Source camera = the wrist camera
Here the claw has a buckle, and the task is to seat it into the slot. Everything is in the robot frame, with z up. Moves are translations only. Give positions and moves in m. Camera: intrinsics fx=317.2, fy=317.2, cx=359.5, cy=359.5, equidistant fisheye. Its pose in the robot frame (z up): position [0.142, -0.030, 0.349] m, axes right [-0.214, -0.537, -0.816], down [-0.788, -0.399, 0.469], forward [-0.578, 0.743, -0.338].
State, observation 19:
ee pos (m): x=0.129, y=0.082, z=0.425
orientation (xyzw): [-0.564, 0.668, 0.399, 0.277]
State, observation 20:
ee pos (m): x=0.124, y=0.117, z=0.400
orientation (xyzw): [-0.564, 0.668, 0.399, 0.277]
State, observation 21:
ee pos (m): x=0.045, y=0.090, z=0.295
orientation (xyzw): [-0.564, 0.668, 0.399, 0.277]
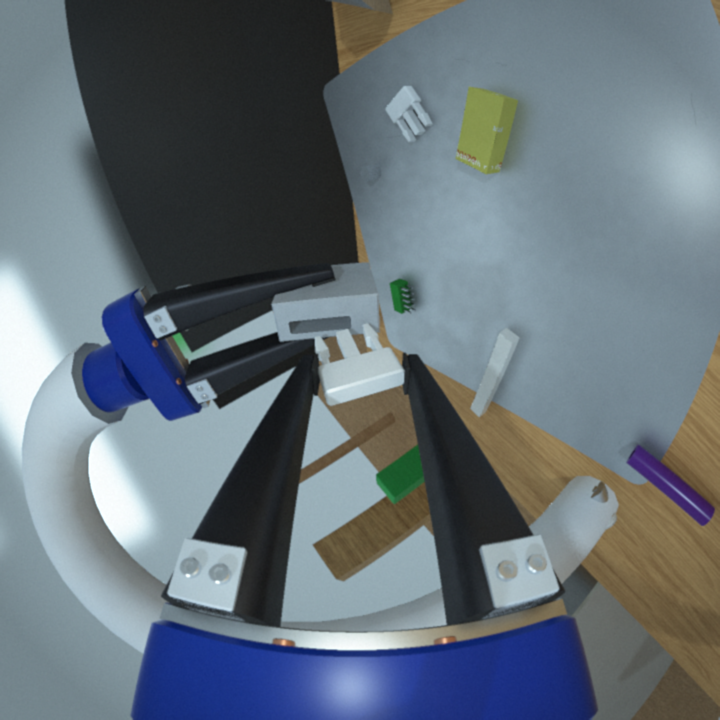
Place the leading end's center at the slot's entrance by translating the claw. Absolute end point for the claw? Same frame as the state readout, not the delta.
x=0.052, y=0.101, z=0.303

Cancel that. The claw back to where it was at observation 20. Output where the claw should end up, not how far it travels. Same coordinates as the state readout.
x=0.124, y=0.117, z=0.400
